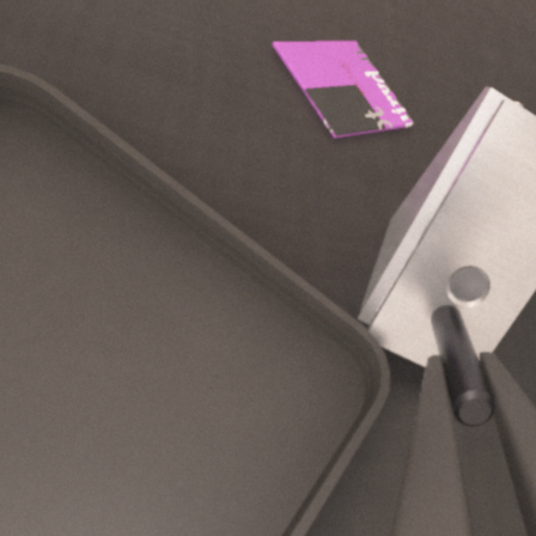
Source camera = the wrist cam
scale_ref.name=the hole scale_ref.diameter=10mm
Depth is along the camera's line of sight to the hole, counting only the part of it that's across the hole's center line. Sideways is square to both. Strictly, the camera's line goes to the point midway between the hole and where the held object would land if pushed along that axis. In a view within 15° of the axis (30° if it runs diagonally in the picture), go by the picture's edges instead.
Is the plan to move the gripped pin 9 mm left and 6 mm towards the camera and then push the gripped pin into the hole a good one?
Not yet. That move goes the wrong way. Shift the gripped pin 9 mm right and 6 mm towards the camera. Then guide it straight in.
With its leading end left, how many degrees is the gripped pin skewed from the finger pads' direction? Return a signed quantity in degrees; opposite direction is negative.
2.1
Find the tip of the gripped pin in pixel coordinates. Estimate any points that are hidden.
[445, 317]
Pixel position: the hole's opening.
[468, 286]
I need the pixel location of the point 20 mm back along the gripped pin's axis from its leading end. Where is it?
[456, 352]
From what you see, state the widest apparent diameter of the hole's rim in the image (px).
37
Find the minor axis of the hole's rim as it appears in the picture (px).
34
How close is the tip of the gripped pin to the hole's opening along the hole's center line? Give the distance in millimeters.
1 mm
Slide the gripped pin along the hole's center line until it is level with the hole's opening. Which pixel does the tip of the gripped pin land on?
[445, 316]
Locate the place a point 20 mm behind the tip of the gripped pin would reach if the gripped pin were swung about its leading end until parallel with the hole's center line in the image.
[456, 352]
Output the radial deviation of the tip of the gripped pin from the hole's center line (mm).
11
